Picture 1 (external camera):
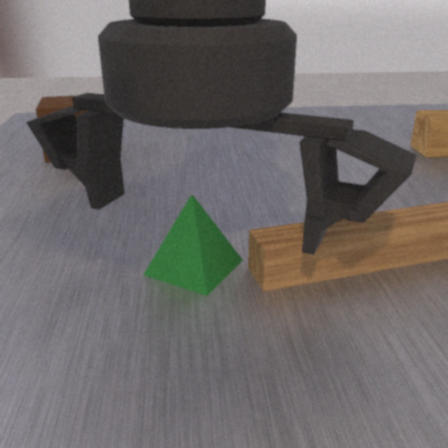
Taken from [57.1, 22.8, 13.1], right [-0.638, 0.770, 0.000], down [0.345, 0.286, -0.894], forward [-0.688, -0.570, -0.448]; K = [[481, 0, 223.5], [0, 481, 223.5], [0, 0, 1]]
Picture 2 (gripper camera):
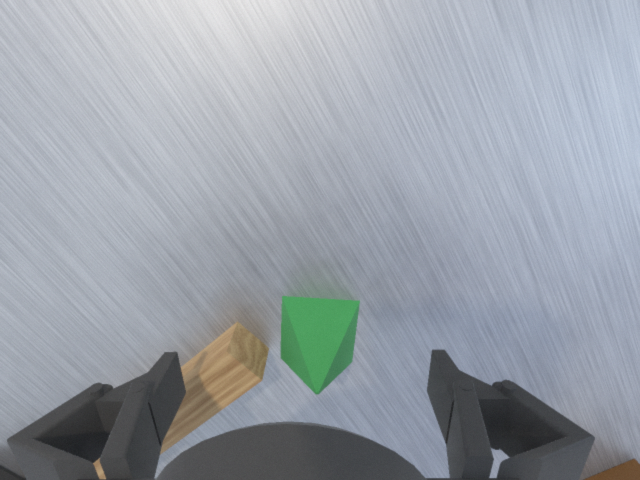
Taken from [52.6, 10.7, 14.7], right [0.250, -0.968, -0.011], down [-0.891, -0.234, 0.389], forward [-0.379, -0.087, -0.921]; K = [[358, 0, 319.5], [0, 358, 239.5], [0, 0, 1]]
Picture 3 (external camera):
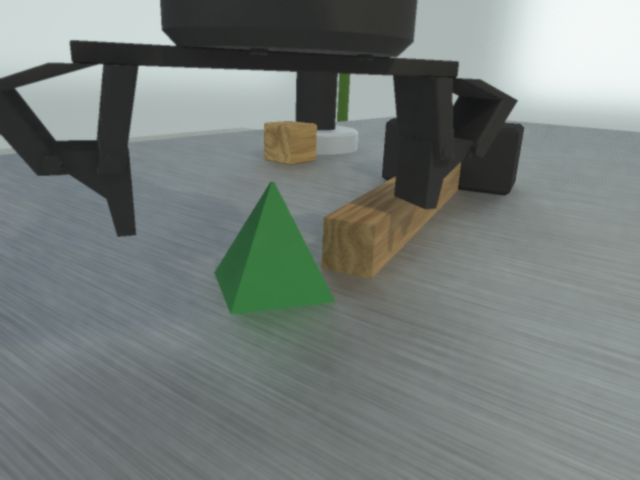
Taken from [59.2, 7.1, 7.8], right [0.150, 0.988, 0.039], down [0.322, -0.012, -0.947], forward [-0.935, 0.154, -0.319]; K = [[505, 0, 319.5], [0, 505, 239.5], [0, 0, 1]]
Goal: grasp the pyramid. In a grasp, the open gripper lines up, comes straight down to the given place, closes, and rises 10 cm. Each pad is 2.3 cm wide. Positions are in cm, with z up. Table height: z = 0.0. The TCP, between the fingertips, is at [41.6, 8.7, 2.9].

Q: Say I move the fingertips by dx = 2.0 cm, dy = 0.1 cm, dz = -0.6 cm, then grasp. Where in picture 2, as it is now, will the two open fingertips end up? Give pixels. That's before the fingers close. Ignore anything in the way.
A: [191, 325] and [441, 322]

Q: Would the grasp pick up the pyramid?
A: No

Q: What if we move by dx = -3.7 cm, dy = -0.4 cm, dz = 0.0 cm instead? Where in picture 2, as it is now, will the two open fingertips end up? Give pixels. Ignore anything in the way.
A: [182, 434] and [407, 433]
